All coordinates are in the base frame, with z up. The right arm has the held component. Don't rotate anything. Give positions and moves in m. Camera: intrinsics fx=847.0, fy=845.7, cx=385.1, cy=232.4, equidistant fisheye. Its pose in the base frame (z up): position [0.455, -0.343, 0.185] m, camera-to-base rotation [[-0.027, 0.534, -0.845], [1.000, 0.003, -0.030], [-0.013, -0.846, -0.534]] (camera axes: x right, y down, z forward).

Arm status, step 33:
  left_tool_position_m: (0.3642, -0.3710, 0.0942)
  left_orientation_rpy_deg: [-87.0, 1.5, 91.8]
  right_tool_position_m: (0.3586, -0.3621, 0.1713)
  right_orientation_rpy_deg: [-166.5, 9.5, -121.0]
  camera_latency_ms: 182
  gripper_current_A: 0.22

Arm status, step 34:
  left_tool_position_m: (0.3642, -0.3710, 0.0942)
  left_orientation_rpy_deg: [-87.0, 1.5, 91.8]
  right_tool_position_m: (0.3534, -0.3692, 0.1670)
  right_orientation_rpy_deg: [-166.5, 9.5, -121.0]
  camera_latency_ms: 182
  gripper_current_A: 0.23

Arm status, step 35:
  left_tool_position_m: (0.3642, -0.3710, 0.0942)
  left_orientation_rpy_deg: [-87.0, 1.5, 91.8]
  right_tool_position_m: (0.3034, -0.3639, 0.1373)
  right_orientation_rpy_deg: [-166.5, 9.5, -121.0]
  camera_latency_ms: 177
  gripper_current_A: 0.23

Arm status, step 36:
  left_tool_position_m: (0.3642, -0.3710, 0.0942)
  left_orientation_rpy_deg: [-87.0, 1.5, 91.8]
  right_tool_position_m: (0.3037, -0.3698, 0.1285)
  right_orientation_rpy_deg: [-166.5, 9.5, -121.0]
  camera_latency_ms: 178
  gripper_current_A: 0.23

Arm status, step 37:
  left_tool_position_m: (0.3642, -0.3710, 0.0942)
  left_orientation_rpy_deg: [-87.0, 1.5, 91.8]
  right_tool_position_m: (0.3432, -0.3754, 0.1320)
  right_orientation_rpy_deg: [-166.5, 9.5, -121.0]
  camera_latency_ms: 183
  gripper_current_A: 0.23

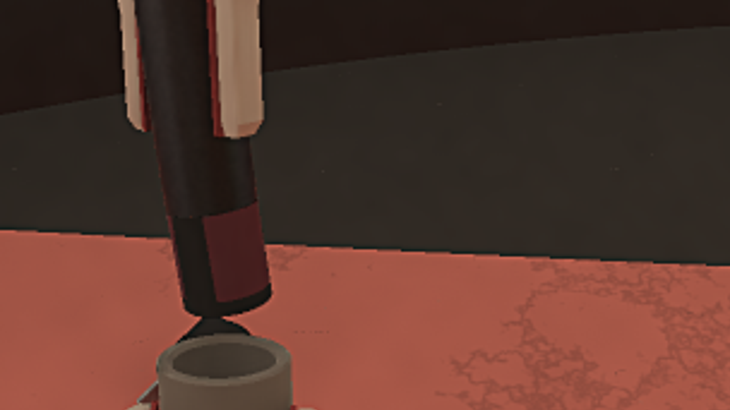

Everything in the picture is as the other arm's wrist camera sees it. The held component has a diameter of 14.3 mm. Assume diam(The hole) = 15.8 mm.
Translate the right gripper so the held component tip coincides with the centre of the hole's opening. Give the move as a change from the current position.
(0.0101, 0.0007, -0.0028)
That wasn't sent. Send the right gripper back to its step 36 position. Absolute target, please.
(0.3037, -0.3698, 0.1285)
